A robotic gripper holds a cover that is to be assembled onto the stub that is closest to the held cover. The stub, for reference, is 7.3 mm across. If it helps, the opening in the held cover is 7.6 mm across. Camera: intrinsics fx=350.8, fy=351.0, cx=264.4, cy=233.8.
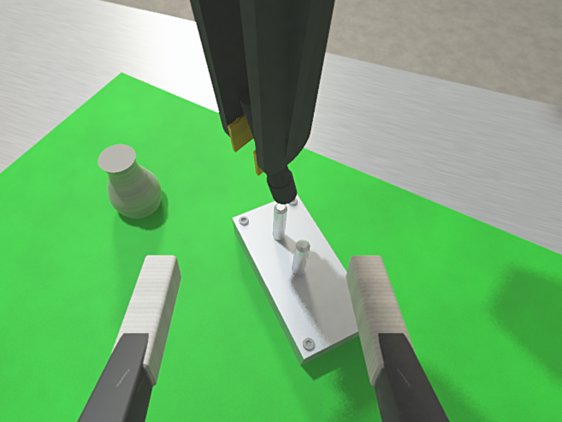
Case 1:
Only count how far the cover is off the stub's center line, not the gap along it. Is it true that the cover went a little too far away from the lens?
No
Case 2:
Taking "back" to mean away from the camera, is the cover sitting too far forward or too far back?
too far forward
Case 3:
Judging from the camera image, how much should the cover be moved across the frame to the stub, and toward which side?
1.6 mm toward the left
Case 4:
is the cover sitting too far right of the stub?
yes
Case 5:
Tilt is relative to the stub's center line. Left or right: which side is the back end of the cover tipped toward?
Left
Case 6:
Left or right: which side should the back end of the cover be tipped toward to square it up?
Right
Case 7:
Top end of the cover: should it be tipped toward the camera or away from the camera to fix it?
away
